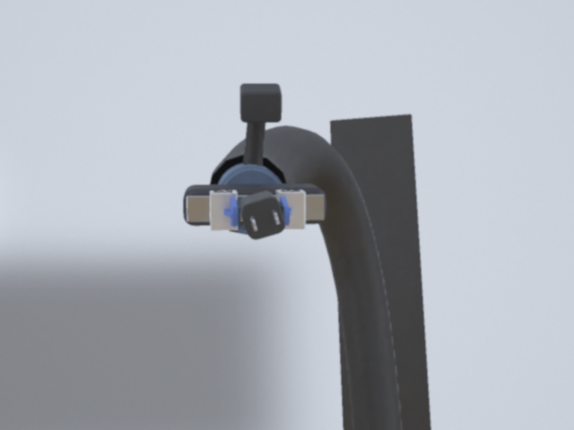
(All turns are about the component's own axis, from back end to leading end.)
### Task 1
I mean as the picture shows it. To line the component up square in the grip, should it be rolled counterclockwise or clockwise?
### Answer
clockwise

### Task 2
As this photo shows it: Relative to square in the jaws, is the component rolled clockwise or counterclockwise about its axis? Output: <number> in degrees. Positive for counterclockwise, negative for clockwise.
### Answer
16

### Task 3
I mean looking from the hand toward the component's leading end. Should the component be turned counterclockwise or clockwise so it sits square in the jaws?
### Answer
counterclockwise
